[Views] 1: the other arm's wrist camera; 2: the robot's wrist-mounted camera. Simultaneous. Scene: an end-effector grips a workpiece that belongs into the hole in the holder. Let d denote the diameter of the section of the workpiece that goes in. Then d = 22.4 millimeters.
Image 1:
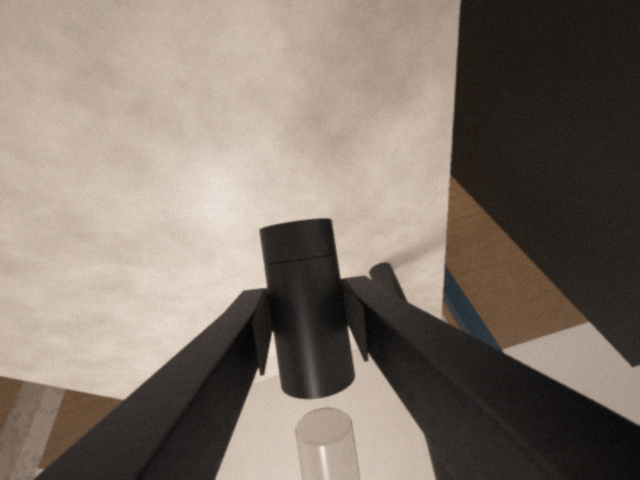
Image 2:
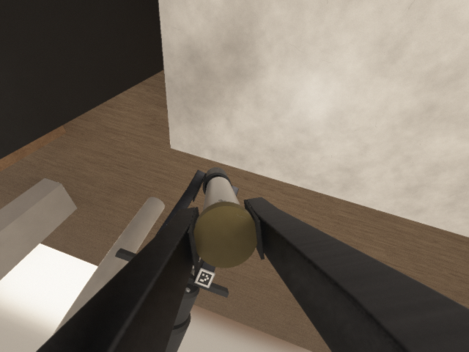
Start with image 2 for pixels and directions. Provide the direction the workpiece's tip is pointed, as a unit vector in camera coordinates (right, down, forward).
[-0.07, -0.12, 0.99]
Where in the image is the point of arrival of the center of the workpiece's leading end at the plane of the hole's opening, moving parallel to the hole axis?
(218, 185)
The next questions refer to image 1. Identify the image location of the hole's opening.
(317, 378)
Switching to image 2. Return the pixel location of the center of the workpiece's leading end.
(218, 188)
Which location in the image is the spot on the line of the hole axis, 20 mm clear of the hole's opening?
(217, 191)
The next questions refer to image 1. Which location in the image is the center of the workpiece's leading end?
(323, 422)
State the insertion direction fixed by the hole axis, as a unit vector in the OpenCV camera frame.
[-0.15, -0.99, 0.03]
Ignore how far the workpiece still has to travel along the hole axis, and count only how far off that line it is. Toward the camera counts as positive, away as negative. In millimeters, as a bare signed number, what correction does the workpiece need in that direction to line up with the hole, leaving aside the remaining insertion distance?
2
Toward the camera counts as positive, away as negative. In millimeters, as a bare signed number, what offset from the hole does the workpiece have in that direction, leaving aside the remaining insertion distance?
-2
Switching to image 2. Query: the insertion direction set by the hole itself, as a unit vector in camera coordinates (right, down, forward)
[-0.07, -0.12, 0.99]
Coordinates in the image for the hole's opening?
(217, 186)
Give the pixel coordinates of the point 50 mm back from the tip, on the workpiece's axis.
(221, 203)
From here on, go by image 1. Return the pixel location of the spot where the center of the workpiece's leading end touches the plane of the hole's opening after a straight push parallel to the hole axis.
(316, 376)
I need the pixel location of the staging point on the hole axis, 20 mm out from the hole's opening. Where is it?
(325, 430)
